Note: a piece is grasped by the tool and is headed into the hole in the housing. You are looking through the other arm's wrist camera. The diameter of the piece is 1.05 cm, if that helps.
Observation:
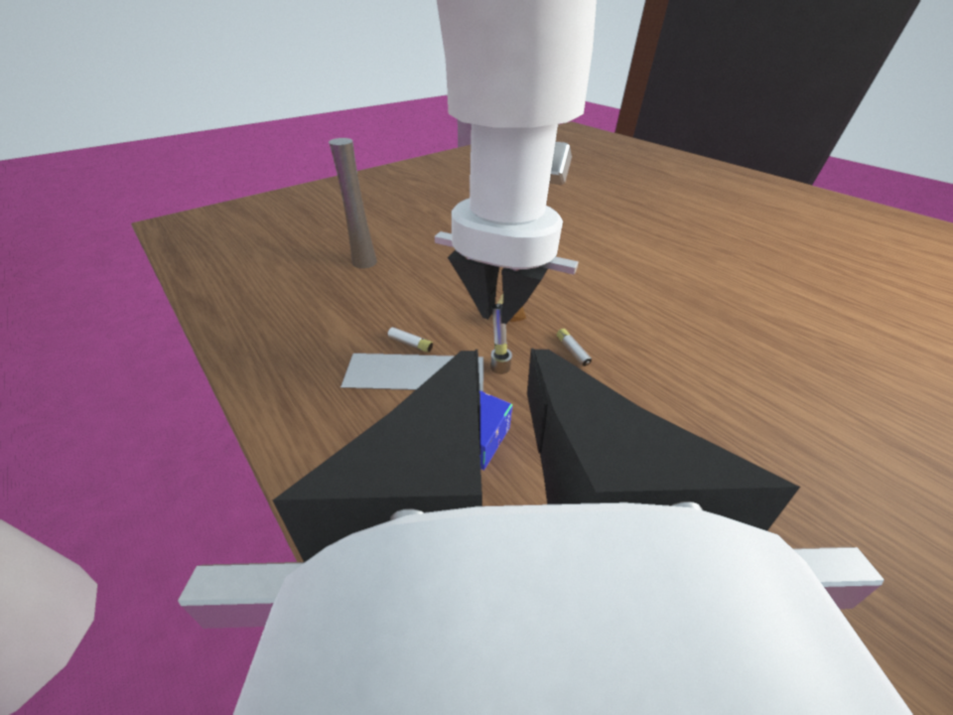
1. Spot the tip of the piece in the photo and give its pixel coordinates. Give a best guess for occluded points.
(500, 351)
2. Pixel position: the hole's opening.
(501, 354)
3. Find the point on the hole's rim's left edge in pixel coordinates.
(494, 354)
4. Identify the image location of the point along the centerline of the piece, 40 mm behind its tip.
(498, 310)
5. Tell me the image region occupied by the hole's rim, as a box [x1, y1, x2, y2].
[494, 349, 509, 359]
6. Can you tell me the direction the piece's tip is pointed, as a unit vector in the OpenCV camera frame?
[0.08, 0.82, 0.57]
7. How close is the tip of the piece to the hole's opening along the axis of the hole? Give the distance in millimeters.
2 mm
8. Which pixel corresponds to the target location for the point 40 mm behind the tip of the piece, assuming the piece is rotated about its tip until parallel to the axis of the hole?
(503, 314)
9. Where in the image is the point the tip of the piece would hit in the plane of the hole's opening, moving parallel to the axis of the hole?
(500, 353)
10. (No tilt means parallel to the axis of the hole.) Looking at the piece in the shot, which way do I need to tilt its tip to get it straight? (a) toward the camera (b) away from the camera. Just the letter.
b
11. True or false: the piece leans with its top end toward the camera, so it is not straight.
False
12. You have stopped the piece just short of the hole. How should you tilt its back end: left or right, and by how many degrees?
Right, 6.3°
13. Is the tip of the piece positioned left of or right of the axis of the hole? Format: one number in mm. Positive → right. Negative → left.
-1
